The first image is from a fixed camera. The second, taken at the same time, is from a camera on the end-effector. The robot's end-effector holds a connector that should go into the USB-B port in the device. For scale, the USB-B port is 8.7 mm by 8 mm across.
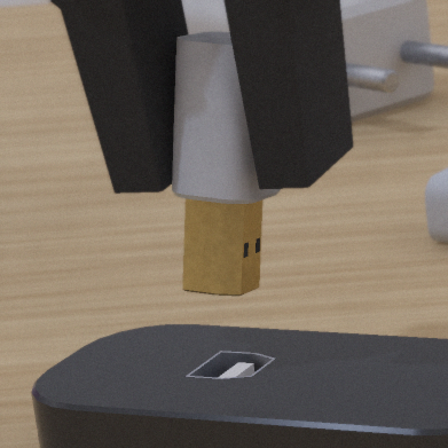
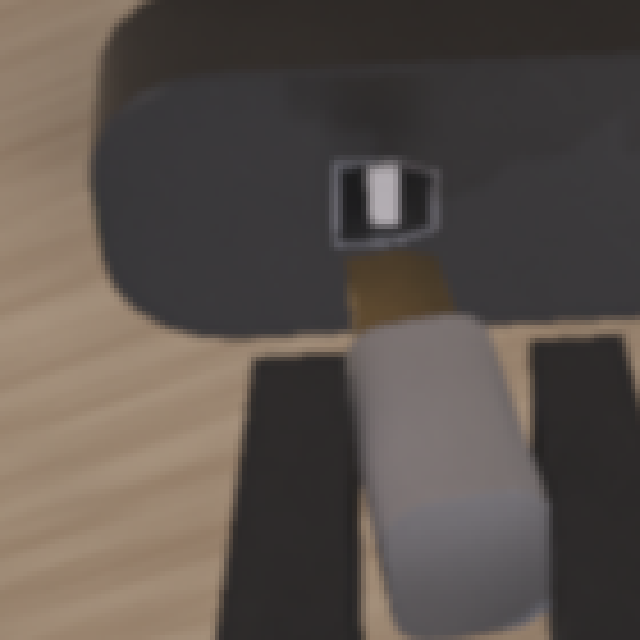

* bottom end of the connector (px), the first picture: [223, 289]
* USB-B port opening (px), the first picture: [233, 365]
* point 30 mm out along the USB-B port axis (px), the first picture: [204, 135]
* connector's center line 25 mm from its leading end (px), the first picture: [230, 89]
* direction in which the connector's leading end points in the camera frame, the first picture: [-0.07, 0.97, 0.22]
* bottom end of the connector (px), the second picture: [394, 290]
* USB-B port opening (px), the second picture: [385, 202]
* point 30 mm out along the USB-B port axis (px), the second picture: [414, 484]
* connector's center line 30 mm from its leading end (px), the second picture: [466, 555]
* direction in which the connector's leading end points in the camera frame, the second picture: [-0.15, -0.54, 0.83]
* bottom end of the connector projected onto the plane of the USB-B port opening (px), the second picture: [385, 203]
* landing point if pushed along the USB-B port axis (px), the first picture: [233, 366]

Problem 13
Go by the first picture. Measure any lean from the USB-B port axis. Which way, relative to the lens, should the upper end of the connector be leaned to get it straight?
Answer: Toward the lens

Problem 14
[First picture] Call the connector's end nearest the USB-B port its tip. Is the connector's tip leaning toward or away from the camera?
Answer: It's leaning toward the camera.

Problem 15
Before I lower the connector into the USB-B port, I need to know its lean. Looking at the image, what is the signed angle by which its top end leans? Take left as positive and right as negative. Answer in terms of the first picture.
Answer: -8.9°

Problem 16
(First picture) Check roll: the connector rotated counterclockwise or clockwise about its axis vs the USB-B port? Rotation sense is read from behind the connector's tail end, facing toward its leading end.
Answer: counterclockwise

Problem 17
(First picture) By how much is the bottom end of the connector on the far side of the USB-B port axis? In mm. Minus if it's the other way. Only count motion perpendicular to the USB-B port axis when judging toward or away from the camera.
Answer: -0.1

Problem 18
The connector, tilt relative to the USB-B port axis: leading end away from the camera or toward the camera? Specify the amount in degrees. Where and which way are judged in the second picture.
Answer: away, 8.7°

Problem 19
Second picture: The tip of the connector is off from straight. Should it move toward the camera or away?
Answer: toward
